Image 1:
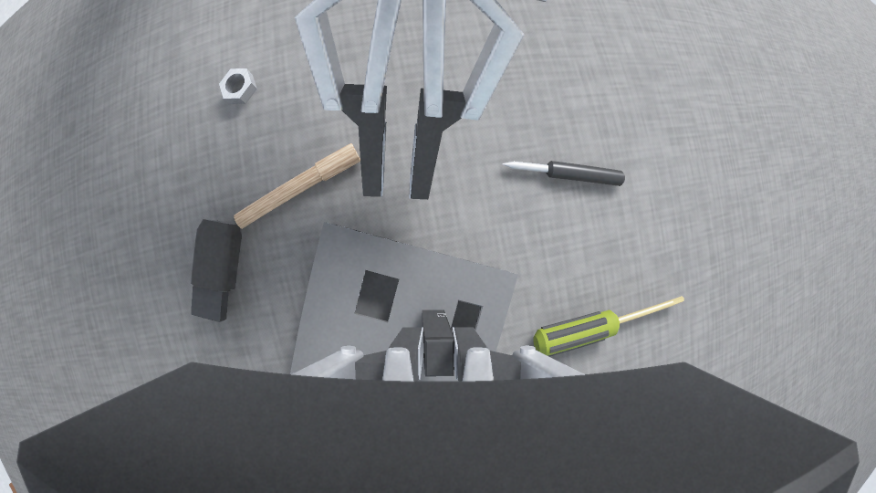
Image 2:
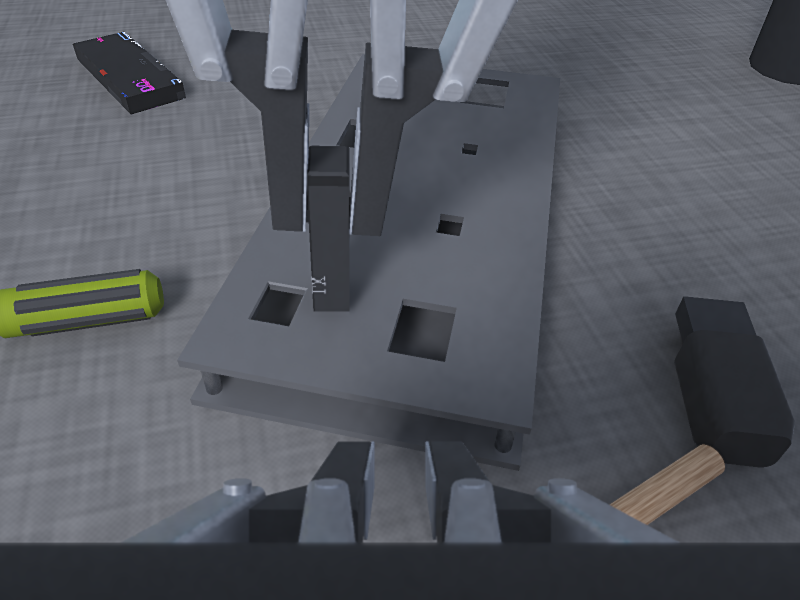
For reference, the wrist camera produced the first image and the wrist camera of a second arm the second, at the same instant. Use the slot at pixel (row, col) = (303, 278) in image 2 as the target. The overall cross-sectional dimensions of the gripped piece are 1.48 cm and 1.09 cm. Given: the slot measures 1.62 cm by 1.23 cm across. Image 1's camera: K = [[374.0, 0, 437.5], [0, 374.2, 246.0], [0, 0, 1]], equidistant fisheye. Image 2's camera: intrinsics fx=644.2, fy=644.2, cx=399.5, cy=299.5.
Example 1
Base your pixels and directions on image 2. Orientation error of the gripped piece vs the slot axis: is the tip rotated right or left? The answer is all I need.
left
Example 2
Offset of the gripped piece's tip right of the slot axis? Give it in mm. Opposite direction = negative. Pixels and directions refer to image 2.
16.6
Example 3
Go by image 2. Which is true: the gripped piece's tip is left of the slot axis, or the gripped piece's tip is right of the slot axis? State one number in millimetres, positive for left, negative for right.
-16.6
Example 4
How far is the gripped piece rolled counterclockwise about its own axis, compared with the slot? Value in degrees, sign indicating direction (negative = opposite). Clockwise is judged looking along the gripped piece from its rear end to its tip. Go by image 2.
15
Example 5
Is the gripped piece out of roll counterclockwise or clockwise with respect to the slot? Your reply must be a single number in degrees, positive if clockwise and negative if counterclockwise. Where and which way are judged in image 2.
-15
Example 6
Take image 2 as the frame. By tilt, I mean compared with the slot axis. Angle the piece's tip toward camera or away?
away
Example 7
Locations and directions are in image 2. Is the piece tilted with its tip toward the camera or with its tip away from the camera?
It's tilted 2° with its tip toward the camera.
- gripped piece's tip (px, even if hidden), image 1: [433, 324]
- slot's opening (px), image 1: [465, 319]
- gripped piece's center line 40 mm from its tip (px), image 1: [438, 350]
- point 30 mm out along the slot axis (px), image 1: [477, 334]
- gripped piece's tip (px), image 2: [332, 296]
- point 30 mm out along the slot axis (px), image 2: [267, 227]
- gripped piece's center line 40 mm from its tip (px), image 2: [329, 188]
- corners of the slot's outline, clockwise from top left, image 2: [269, 282], [305, 289], [288, 325], [250, 318]
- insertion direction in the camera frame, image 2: [-0.03, 0.71, 0.70]
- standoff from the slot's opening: 0.5 mm
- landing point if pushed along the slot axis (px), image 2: [332, 298]
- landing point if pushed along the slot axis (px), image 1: [432, 323]
